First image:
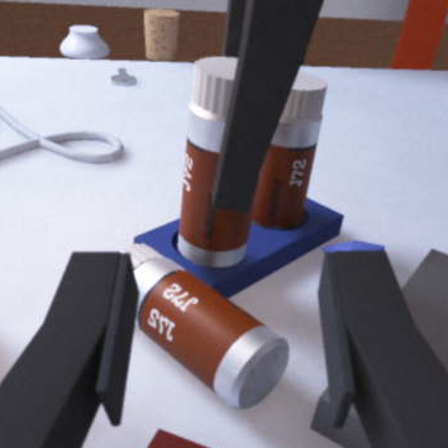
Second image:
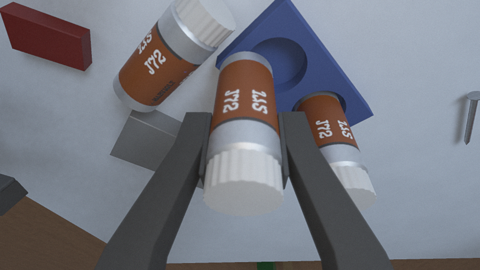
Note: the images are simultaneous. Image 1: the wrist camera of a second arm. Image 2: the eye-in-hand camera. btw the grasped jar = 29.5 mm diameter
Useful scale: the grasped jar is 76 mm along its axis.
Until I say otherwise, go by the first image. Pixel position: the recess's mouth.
[210, 242]

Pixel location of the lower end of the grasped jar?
[211, 251]

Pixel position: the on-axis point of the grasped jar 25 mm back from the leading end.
[218, 199]

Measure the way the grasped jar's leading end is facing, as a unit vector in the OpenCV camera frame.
[-0.11, 0.77, 0.62]

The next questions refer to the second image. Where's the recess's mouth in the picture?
[275, 68]

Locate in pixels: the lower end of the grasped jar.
[245, 73]

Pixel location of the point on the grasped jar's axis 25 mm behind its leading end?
[245, 103]

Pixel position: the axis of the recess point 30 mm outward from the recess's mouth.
[279, 101]

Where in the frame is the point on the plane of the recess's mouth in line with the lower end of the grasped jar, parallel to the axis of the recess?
[245, 67]

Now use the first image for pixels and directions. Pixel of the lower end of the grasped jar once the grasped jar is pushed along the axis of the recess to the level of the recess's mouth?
[210, 263]

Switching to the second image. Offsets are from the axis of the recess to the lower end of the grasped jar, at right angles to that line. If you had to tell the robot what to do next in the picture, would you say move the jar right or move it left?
I'd say move it right.

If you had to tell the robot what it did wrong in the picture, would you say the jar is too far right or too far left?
I'd say it's too far left.

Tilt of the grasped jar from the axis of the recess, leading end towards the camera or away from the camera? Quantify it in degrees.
2° towards

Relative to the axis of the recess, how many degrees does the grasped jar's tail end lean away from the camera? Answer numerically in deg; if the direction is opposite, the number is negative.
2

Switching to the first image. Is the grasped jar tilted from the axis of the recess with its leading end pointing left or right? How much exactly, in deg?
2° left

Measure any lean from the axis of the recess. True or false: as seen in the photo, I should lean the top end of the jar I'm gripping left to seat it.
True

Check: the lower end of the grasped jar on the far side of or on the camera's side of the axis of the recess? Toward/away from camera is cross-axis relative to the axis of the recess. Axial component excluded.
Camera's side

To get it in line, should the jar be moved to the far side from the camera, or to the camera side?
To the far side from the camera, 16.9 mm.
